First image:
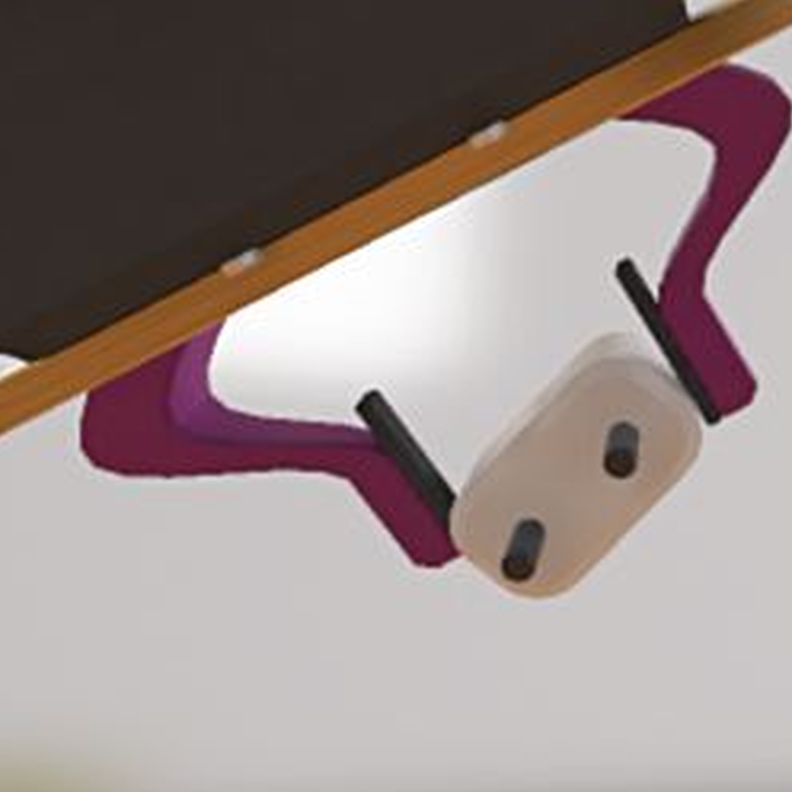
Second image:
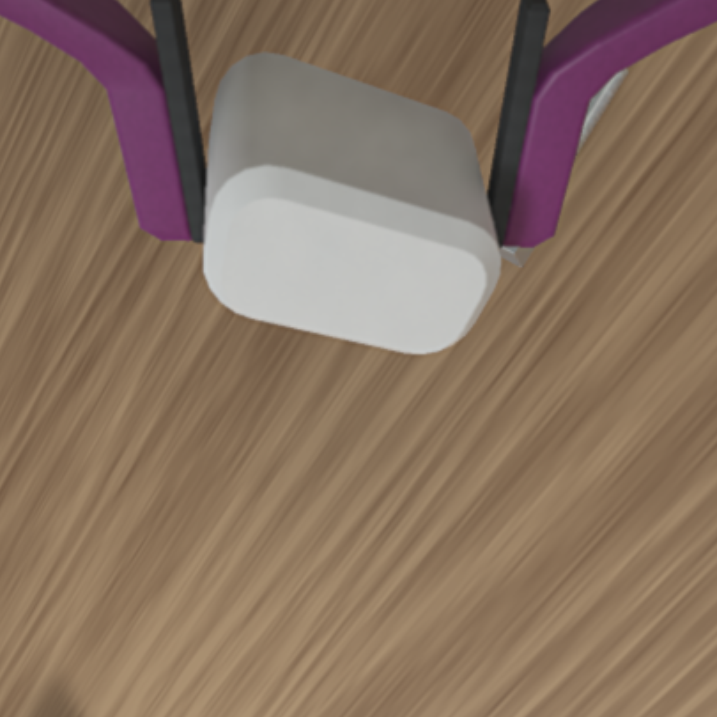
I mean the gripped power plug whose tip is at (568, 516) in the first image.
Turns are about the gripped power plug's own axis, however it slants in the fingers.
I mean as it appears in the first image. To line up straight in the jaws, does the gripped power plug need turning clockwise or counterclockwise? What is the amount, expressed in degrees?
Clockwise, 17°
